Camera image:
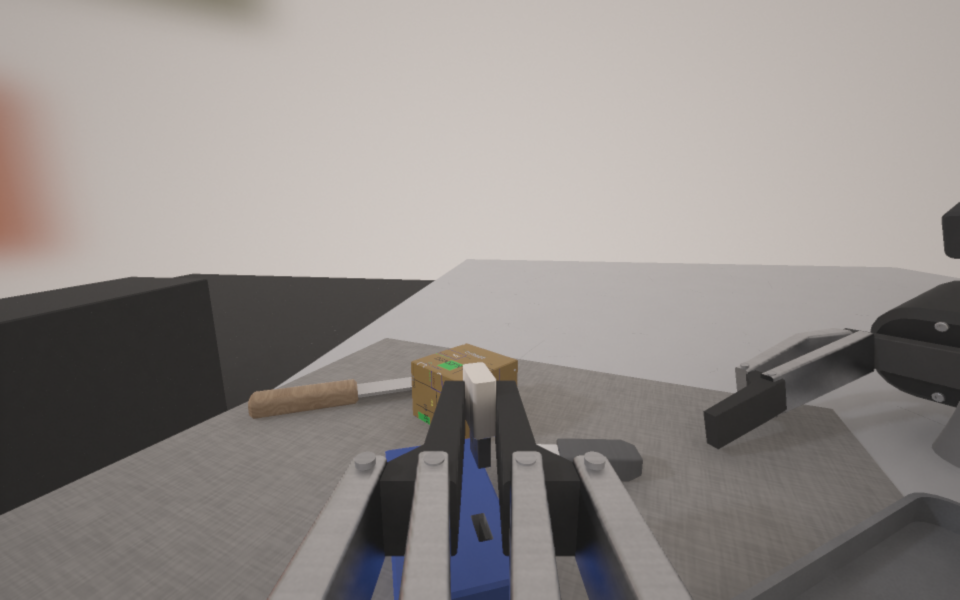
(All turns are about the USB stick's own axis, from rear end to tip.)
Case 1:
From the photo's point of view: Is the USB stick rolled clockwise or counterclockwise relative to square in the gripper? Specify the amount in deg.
15° counterclockwise
